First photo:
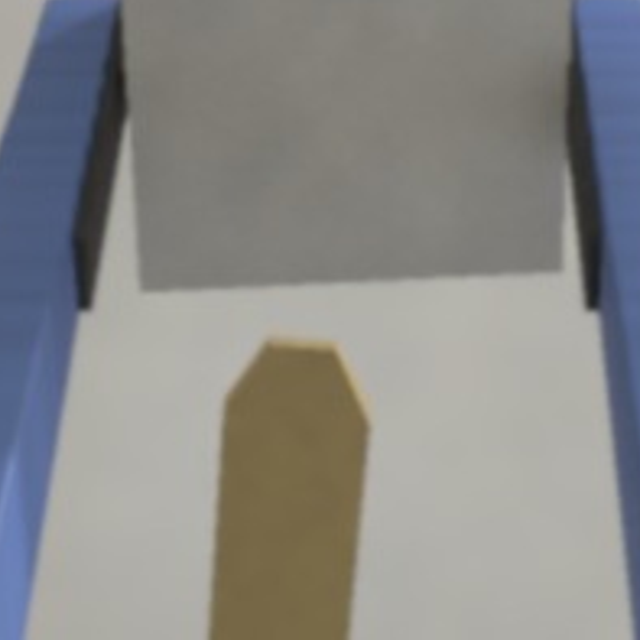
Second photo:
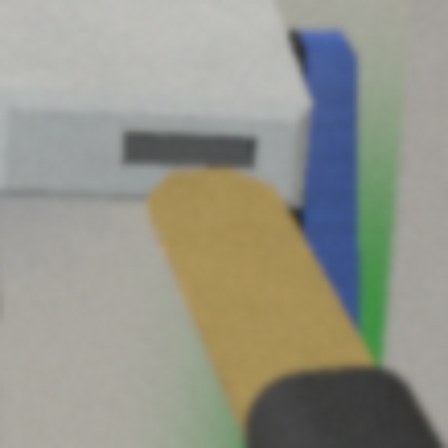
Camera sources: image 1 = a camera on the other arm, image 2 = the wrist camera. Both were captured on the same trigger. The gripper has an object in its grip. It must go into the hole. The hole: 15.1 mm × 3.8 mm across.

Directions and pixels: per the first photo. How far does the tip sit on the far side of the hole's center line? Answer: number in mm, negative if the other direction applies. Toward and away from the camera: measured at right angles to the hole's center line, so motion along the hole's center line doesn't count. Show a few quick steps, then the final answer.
The first photo: tip at x=302, y=343, hole at x=299, y=251
The second photo: tip at x=198, y=174, hole at x=189, y=151
Let g be the gap along the axis, d the offset away from the first photo's camera, and s the offset to the right in the first photo
s ≈ 0.1 mm
In the first photo it looks 8.1 mm out along the axis: 0.81 g - 0.59 d = 8.1
In the second photo it looks 2.6 mm out along the axis: 0.37 g - 0.9 d - 0.25 s = 2.6
Solving: g = 11.2 mm, d = 1.7 mm
=> 1.7
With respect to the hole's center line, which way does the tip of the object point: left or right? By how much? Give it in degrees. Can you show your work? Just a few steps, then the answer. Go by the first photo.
Tip at x=302, y=343
30 mm back along its center line: x=282, y=590
If it were straight, that would be at x=309, y=595
The difference has a component of 26.7 px left
At about 10.39 px/mm, that's 26.7 / 10.39 = 2.6 mm
Its rear end leans asin(2.6 / 30) = 5° that way, so its tip points right
=> right, 5°
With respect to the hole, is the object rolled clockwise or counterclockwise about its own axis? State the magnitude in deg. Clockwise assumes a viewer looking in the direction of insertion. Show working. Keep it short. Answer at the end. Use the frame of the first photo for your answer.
Across its tip, its midline runs from x=268, y=340 to x=336, y=345
Matched to the hole, that would run from x=268, y=342 to x=336, y=343
So it's rolled about 5° counterclockwise
=> counterclockwise, 5°
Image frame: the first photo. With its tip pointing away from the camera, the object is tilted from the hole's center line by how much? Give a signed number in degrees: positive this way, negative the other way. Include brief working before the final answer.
Tip at x=302, y=343
30 mm back along its center line: x=282, y=590
If it were straight, that would be at x=309, y=595
The difference has a component of 5.5 px farther from the camera
At about 7.75 px/mm, that's 5.5 / 7.75 = 0.7 mm
Its rear end leans asin(0.7 / 30) = 1° that way, so its tip points closer to the camera
=> -1
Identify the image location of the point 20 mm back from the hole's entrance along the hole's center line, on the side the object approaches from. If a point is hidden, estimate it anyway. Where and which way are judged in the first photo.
x=303, y=431
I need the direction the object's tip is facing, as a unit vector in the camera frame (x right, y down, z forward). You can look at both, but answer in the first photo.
[0.08, -0.91, -0.41]
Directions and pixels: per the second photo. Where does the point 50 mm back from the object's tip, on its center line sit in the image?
x=293, y=367
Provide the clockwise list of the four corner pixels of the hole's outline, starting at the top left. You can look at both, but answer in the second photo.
x=124, y=132, x=257, y=138, x=254, y=170, x=122, y=164
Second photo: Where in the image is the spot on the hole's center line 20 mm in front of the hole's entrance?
x=205, y=220
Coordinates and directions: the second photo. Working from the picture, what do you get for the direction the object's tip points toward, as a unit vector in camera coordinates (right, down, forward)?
[-0.20, -0.54, 0.82]
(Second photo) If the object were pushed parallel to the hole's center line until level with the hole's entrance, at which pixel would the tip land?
x=189, y=137
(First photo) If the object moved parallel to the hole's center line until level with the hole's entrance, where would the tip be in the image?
x=299, y=240
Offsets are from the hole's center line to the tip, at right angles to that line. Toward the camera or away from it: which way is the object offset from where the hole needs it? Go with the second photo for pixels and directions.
Toward
